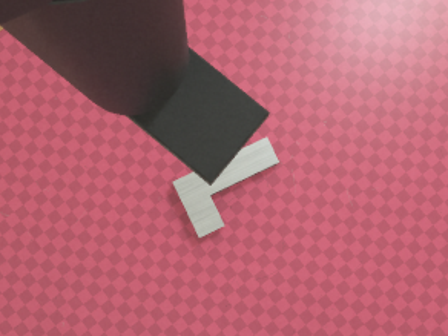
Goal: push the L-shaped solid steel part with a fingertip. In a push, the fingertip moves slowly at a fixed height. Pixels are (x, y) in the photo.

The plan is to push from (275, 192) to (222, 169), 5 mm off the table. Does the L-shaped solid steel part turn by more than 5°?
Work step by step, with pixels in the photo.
In the photo, it goes mostly left.
The center of mass is at (220, 183).
The push's line passes above the center of mass.
Pushing left, above the center of mass, turns it counterclockwise.
Answer: Yes
